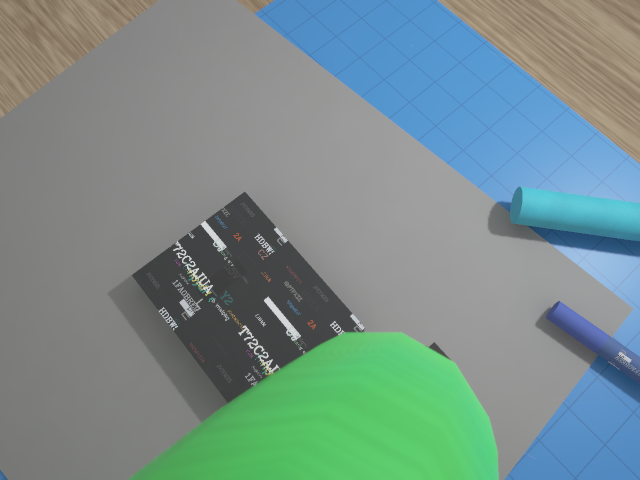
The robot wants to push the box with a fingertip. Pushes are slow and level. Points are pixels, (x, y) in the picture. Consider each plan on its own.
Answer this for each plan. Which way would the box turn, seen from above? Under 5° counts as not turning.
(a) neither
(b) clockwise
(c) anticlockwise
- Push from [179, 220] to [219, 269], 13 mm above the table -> a
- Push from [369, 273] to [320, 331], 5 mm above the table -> b
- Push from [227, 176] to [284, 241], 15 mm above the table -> b
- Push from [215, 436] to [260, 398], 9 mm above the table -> c
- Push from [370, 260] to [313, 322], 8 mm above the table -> b
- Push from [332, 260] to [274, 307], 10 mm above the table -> b
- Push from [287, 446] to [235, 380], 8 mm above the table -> b
